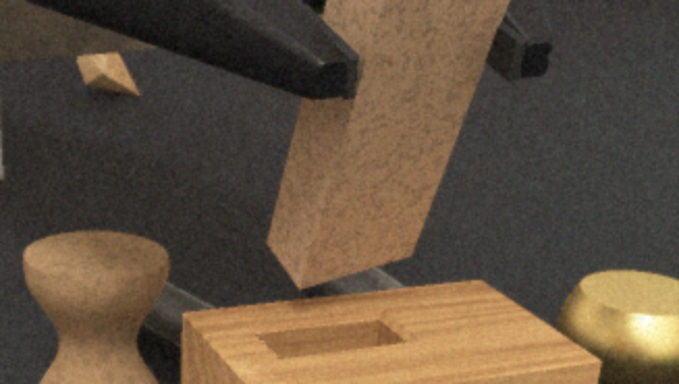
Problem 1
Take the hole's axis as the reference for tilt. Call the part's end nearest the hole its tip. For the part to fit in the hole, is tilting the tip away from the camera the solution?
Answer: No
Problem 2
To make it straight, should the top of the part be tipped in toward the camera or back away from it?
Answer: It should be tipped 25 degrees back away from the camera.
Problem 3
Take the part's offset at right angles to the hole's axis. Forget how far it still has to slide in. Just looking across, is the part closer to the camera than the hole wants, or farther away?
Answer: farther away
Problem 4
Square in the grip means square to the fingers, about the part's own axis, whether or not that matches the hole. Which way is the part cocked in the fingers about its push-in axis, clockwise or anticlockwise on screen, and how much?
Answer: anticlockwise, 10°
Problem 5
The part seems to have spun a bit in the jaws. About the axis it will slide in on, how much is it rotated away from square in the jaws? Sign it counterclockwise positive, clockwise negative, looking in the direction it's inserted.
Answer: 10°
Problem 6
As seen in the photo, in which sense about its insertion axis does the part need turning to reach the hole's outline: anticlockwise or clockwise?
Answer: clockwise
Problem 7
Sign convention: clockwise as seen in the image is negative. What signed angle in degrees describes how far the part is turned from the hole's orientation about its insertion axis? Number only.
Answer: 10
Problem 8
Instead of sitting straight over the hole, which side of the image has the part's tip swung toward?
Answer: Left
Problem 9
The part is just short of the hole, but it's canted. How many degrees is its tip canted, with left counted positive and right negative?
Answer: +10°
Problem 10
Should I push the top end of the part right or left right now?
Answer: Left
